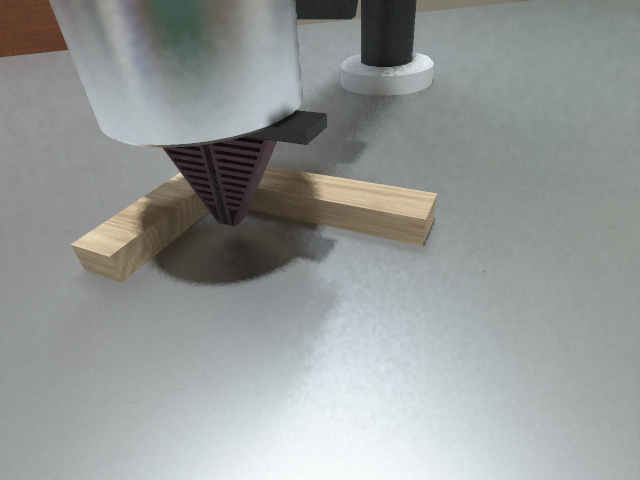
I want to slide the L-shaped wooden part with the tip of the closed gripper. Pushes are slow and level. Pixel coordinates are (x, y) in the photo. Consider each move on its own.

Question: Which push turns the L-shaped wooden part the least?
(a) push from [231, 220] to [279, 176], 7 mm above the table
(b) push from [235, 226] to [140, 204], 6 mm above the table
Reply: (a)
